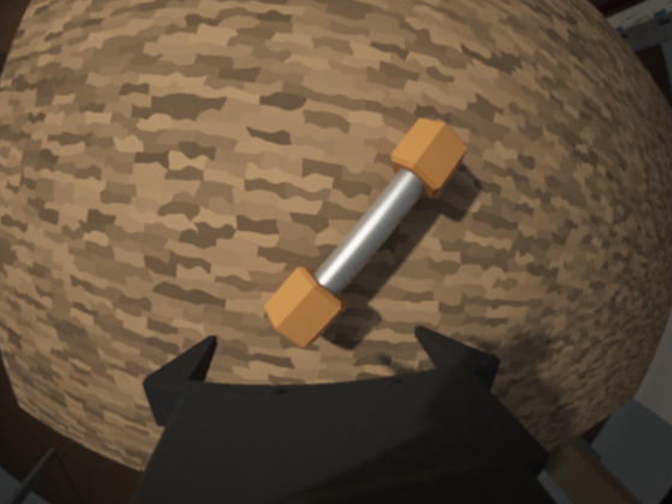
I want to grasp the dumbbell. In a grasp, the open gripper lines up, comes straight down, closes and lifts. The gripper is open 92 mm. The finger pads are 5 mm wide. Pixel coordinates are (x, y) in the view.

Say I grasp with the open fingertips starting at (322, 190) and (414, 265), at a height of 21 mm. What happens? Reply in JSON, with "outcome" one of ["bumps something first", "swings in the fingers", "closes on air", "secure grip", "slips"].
{"outcome": "secure grip"}
